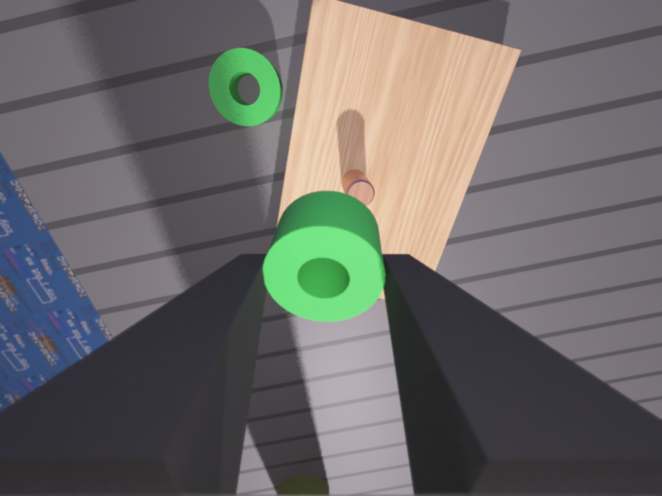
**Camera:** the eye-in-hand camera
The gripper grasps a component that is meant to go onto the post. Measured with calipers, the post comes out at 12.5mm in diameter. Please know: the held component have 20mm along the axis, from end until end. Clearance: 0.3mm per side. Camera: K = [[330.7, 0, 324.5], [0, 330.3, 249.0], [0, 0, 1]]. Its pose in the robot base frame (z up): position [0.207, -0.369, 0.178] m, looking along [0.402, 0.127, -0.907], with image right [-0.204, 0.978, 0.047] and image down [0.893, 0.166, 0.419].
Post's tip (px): (360, 194)
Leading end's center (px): (327, 236)
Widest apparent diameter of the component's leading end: 102 px
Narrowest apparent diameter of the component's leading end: 86 px
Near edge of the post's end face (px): (357, 182)
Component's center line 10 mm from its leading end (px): (325, 256)
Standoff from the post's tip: 47.3 mm
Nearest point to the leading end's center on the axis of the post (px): (383, 236)
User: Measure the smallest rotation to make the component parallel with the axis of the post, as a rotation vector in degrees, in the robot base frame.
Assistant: [-4, -11, 0]
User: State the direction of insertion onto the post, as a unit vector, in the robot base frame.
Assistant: [0.00, 0.00, -1.00]
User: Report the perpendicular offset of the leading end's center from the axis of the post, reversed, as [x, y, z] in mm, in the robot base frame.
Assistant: [-3.2, 16.4, 0.0]
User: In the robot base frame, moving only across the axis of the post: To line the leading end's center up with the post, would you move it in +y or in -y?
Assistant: +y
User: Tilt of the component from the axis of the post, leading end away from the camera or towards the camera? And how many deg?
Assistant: Towards, 7°
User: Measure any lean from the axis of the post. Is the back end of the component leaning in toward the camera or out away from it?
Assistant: away
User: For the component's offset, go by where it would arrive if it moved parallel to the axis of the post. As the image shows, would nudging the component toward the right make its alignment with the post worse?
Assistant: No
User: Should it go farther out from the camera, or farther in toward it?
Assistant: Farther out from the camera, 5.8 mm.
